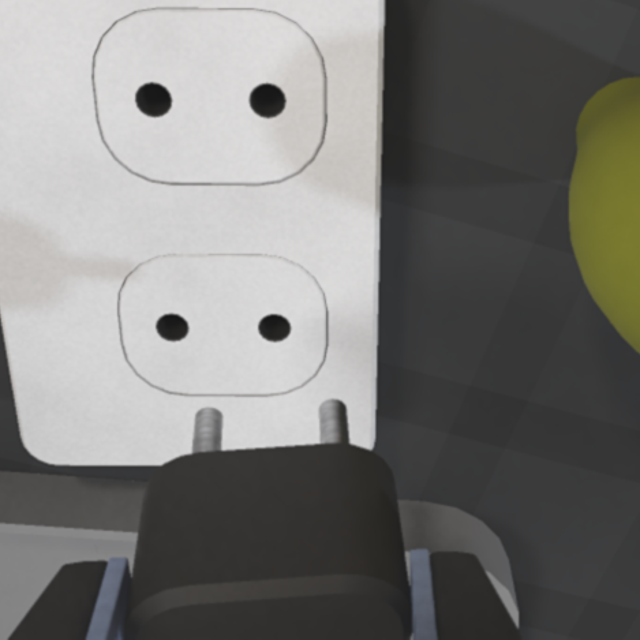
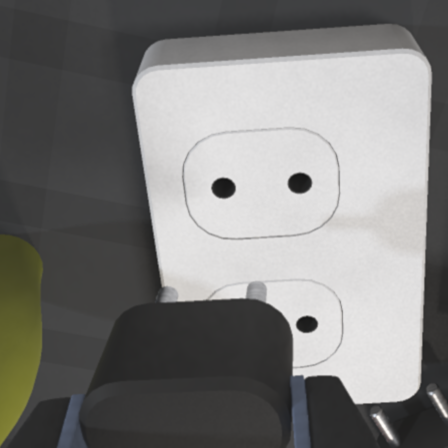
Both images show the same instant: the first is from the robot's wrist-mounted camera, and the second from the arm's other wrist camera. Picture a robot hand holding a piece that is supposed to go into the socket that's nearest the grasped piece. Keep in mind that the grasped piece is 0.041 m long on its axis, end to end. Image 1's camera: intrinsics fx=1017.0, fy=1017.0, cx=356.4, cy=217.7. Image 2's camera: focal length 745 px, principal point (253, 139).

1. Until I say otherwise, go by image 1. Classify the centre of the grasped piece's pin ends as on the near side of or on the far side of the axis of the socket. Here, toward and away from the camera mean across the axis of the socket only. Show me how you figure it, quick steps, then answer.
Image 1: tip at (271, 411), socket at (223, 327)
Image 2: tip at (212, 291), socket at (261, 185)
Let g be the gap along the axis, d the offset away from image 1's camera, and s the offset to the right in image 1
s ≈ 10.2 mm
In image 1 it looks 11.2 mm out along the axis: 0.54 g + 0.84 d - 0.04 s = 11.2
In image 2 it looks 22.0 mm out along the axis: 0.49 g - 0.86 d - 0.12 s = 22.0
Solving: g = 33.7 mm, d = -7.8 mm
So: near side
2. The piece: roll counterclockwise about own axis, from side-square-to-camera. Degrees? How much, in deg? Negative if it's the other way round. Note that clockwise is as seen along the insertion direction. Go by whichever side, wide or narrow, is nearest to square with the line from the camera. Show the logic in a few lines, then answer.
Across its tip, its midline runs from (195, 416) to (346, 406)
Square to the camera, that would run from (195, 412) to (346, 410)
So it's rolled about 4° counterclockwise
So: 4
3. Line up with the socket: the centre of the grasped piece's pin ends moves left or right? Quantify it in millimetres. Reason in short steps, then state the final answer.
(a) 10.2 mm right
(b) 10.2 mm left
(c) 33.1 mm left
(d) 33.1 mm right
Tip at (271, 411), socket at (223, 327)
Gap along the axis ≈ 33.4 mm
Pushed straight in, it lands at (283, 300)
Its miss has a component of 55.2 px right
Scale that way ≈ 5.43 px/mm
Offset = 55.2 / 5.43 = 10.2 mm
So: b
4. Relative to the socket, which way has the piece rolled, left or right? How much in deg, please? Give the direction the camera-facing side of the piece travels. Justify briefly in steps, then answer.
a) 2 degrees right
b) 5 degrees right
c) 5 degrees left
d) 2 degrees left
Across its tip, its midline runs from (195, 416) to (346, 406)
Matched to the socket, that would run from (195, 414) to (346, 408)
So it's rolled about 2° left
So: d
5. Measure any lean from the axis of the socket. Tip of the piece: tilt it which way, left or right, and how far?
5° to the right
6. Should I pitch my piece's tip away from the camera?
Yes.
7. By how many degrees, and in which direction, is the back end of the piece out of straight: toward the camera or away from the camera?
4°, away from the camera
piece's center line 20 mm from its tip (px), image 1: (270, 509)
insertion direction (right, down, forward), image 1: [-0.01, -0.44, 0.90]
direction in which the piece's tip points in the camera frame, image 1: [-0.07, -0.51, 0.86]
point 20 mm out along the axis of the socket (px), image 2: (263, 229)
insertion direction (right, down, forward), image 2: [-0.01, -0.44, 0.90]
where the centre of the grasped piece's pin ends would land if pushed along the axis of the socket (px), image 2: (218, 208)
